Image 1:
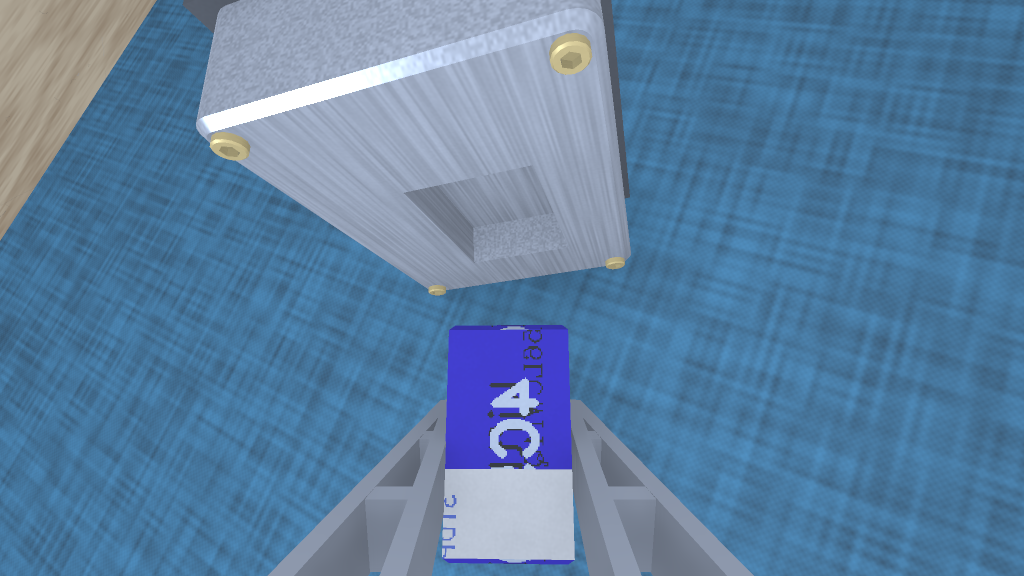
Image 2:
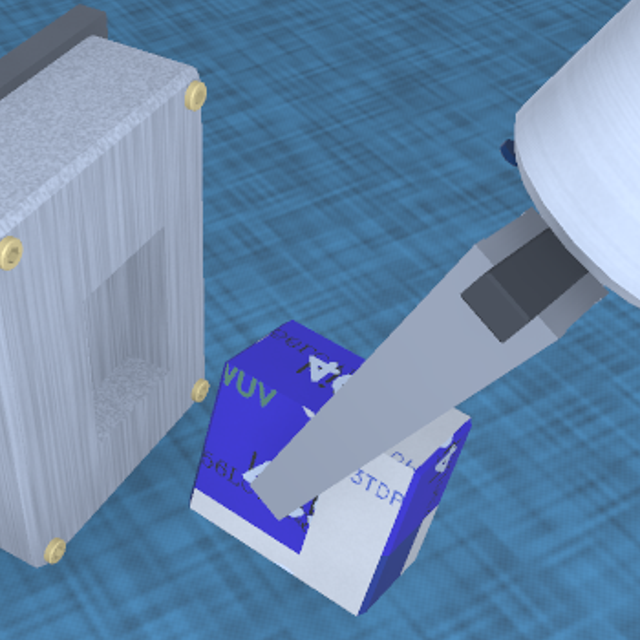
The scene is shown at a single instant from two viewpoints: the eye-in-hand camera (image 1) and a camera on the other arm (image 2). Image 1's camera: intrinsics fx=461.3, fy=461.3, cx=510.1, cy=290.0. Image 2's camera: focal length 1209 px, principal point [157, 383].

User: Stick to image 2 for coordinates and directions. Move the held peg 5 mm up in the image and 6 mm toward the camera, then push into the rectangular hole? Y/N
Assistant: No. Tilt the held peg's rear end 6° up in the image, pivoting on its leading end. Roll it 14° counterclockwise, as seen from its rear end. Then make that move, and guide it straight in.

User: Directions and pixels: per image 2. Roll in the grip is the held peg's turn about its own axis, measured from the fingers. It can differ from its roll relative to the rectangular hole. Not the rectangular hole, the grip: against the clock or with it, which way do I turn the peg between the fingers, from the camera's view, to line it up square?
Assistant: with

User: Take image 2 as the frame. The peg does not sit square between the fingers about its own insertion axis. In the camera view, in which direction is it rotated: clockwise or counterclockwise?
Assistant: Counterclockwise

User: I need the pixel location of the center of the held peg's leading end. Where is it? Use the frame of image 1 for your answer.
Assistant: [511, 336]

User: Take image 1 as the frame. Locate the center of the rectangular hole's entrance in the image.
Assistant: [497, 223]

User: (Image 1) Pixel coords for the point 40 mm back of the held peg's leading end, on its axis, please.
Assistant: [511, 500]

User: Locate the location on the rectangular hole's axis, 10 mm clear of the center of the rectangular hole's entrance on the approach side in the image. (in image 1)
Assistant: [499, 258]

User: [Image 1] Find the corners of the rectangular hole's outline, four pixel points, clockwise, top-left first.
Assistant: [403, 192], [532, 165], [568, 247], [474, 262]

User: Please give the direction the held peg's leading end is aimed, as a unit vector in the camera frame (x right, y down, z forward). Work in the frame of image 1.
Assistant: [0.00, -0.97, 0.23]

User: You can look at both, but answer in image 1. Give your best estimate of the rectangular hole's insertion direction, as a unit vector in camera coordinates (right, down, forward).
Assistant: [-0.05, -0.95, 0.32]

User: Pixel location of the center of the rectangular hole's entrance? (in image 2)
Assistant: [130, 339]

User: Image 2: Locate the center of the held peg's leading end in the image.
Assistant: [236, 412]

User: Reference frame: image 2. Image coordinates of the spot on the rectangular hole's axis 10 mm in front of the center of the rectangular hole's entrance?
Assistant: [165, 354]

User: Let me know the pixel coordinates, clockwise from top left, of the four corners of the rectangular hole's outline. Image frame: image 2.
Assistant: [83, 300], [163, 225], [169, 371], [98, 446]

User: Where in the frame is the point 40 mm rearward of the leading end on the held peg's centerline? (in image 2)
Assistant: [386, 501]

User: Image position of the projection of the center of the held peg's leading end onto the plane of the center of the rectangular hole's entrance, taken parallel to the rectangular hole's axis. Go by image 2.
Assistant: [131, 365]

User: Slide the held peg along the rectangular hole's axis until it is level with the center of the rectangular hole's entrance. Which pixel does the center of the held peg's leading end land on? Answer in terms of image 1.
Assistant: [506, 236]

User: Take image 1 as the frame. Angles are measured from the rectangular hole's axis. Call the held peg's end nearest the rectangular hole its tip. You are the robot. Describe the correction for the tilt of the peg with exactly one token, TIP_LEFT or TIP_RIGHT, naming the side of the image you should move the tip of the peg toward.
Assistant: TIP_LEFT
